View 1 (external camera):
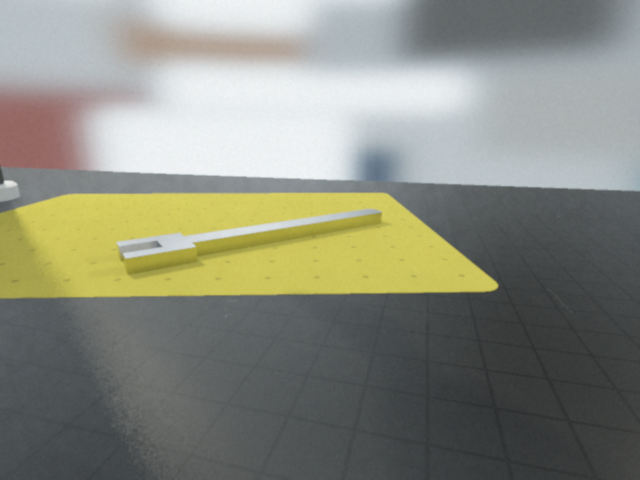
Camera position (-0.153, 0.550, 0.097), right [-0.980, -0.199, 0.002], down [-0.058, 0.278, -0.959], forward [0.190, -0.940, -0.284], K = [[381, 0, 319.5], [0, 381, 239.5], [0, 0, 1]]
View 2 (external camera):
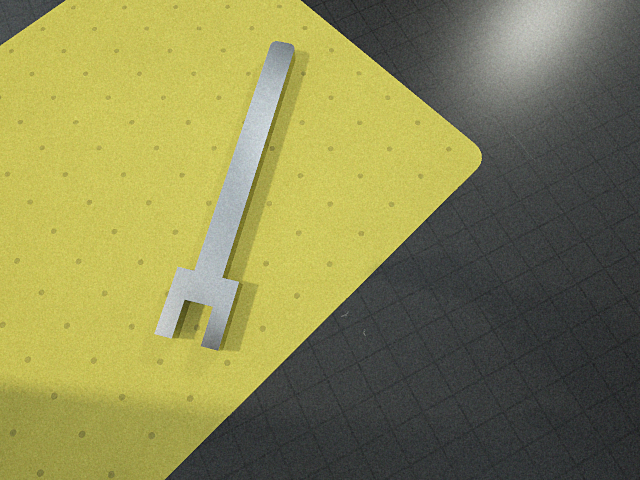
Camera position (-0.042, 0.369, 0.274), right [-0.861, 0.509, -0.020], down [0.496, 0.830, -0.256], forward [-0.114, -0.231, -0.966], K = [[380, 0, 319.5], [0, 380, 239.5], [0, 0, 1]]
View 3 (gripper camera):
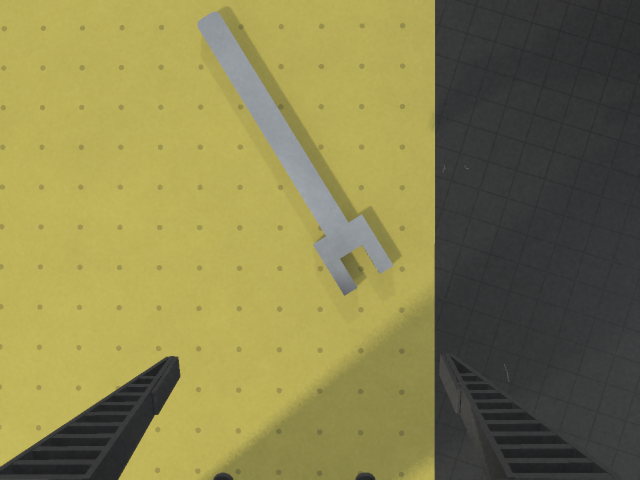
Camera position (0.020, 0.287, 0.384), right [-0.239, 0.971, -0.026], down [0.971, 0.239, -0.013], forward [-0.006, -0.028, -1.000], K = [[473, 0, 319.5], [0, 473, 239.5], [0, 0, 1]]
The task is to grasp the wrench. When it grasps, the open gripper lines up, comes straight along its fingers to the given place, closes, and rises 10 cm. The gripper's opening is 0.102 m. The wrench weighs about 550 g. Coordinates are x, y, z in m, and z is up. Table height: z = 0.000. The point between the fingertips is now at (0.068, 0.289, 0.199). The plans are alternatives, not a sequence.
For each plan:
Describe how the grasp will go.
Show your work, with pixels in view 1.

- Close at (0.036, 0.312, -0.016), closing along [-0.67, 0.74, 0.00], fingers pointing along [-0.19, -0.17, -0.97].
Open fingertips: (132, 261) and (148, 307)
Their height above the table: -0.016 m
Way in: a finger hits the table at (118, 245).
Answer: A finger hits the table on the way in.

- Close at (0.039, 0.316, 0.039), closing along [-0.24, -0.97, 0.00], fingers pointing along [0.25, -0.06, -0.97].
Open fingertips: (47, 227) and (176, 199)
Their height above the table: 0.039 m
Way in: clear.
Between the pads: nothing. They close 0.027 m short of it.
Answer: The fingers miss it, and close on air.

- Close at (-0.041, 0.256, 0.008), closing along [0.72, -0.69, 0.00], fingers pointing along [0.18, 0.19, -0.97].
Open fingertips: (235, 224) and (289, 252)
Their height above the table: 0.008 m
Way in: clear.
The fingers overlap it by 0.005 m from their tips.
Width at the pads: 0.020 m
Once gripped, the pads press on it head-on.
Weight: about 550 g
Center of mass: (262, 234)
The pads can hold that.
Answer: It's held firmly, and lifts cleanly.

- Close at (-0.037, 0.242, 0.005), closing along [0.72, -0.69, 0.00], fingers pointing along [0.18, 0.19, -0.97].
Open fingertips: (237, 224) and (290, 250)
Their height above the table: 0.005 m
Way in: clear.
The fingers overlap it by 0.009 m from their tips.
Width at the pads: 0.020 m
Once gripped, the pads press on it head-on.
Weight: about 550 g
Center of mass: (262, 234)
The pads can hold that.
Answer: It's held firmly, and lifts cleanly.

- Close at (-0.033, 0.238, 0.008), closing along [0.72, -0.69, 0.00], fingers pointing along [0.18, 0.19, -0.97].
Open fingertips: (235, 219) and (286, 244)
Their height above the table: 0.008 m
Way in: clear.
The fingers overlap it by 0.005 m from their tips.
Width at the pads: 0.020 m
Once gripped, the pads press on it head-on.
Weight: about 550 g
Center of mass: (262, 234)
The pads can hold that.
Answer: It's held firmly, and lifts cleanly.
